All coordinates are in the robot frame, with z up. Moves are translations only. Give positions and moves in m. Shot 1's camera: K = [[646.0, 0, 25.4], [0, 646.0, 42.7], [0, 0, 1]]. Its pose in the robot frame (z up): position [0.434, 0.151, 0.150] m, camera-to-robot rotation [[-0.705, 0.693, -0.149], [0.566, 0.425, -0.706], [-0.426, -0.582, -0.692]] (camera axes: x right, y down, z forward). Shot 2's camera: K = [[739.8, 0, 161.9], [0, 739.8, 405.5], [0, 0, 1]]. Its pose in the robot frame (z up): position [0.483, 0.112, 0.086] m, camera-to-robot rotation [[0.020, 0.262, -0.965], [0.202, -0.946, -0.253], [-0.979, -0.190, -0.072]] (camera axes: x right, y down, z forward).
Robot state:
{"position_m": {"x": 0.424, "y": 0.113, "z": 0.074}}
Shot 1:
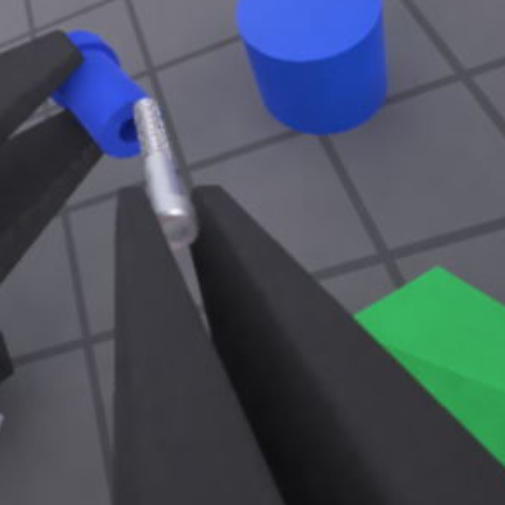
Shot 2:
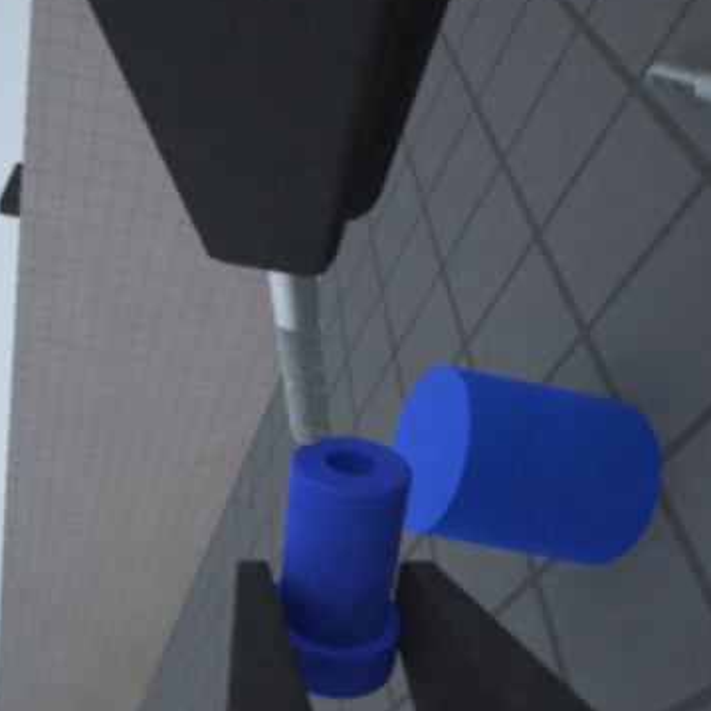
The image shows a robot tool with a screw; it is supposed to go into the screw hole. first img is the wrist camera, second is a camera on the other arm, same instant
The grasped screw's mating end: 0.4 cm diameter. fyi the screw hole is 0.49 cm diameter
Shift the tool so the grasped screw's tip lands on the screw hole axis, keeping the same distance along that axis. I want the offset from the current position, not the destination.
{"x": 0.004, "y": 0.000, "z": -0.003}
